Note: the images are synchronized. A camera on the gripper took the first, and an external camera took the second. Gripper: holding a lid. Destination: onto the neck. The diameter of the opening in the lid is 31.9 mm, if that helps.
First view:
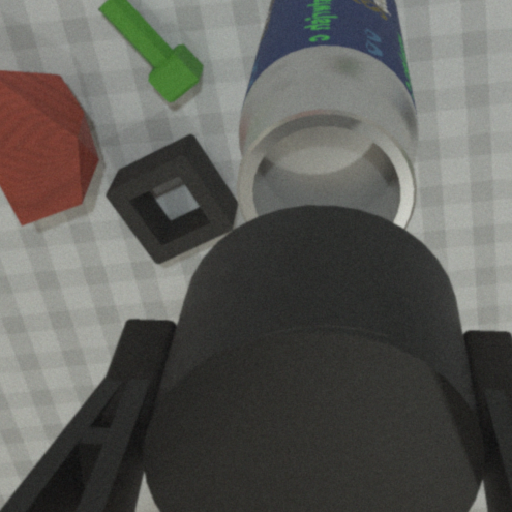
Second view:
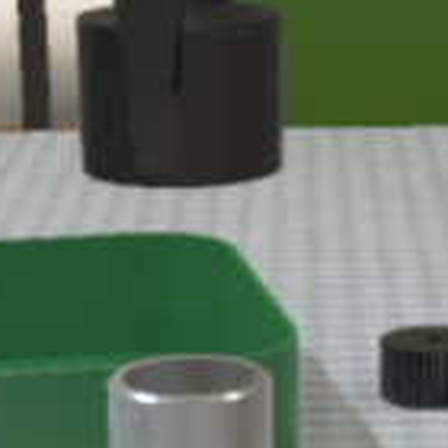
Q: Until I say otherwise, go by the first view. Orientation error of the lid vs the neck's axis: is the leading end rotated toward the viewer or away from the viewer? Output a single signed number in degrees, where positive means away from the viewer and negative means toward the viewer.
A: 0
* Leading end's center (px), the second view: (182, 168)
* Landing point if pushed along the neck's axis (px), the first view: (326, 193)
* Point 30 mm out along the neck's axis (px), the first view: (323, 290)
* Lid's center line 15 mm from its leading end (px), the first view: (318, 397)
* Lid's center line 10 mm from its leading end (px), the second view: (181, 112)
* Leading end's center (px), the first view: (321, 325)
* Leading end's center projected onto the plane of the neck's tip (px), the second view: (188, 376)
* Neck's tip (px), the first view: (327, 195)
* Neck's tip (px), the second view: (189, 376)
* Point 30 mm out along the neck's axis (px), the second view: (185, 217)
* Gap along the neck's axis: 39 mm
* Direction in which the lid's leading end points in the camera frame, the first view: [-0.03, -0.51, 0.86]
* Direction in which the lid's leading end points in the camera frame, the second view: [0.02, 0.91, 0.42]
